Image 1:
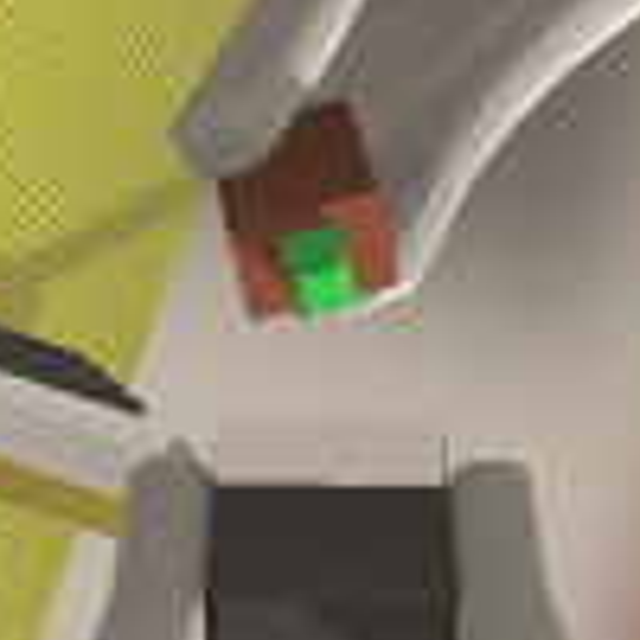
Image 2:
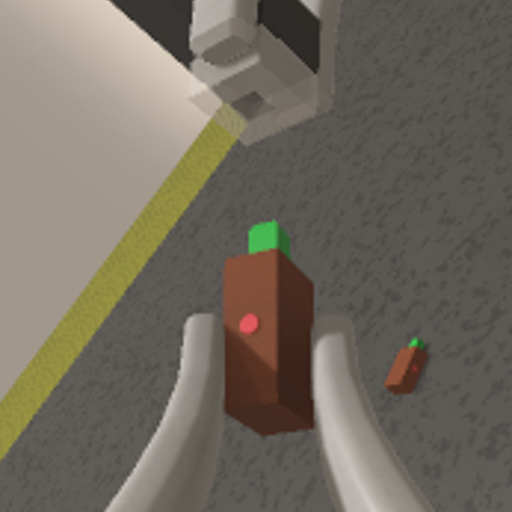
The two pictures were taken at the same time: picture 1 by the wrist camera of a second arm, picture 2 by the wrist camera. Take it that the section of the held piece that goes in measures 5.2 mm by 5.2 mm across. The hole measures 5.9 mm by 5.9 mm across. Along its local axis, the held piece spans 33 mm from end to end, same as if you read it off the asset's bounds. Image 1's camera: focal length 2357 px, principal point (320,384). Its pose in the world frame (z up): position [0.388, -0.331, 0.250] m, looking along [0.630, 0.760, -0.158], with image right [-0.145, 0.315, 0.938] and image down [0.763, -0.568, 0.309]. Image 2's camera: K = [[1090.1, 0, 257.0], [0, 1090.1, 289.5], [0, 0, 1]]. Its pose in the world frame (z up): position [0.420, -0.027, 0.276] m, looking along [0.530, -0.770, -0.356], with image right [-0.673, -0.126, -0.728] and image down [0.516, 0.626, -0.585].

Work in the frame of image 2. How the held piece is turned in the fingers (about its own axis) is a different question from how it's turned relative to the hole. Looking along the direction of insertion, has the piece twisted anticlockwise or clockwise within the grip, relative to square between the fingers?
anticlockwise
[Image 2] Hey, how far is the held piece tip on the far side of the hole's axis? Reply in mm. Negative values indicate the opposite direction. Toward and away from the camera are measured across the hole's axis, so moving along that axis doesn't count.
-3.3
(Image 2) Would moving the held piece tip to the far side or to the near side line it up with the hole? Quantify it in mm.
Far side, 3.3 mm
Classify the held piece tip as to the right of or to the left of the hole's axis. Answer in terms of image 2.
Right
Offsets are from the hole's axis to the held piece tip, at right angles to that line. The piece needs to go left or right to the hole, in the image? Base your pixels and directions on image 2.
Left
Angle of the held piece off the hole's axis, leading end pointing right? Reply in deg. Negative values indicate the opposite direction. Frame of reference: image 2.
-3
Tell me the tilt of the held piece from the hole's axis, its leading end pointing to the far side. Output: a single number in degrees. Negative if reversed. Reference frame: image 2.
-5
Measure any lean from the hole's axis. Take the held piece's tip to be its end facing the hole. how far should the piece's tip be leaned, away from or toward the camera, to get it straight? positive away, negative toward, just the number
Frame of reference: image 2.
+5°
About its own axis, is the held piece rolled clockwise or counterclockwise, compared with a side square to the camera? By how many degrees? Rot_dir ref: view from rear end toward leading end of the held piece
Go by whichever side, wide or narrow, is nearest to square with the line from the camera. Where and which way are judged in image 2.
Unclear from this view: probably between 14 degrees counterclockwise and 51 degrees counterclockwise. A closer look or another angle would help.
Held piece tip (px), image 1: (323,293)
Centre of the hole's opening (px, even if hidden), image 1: (329,516)
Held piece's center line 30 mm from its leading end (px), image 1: (290,169)
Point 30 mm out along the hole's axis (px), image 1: (329,343)
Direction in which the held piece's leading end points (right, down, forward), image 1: [0.10, 0.44, -0.89]
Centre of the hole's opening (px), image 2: (252,106)
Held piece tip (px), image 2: (269,227)
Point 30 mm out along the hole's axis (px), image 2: (241,244)
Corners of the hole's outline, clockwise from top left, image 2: (229,103), (254,91), (275,108), (250,120)
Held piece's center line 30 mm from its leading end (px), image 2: (269,399)
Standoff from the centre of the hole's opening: 28.4 mm
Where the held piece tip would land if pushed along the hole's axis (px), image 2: (278,96)
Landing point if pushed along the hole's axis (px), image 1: (323,452)
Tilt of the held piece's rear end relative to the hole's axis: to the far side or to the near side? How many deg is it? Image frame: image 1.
Far side, 1 degree
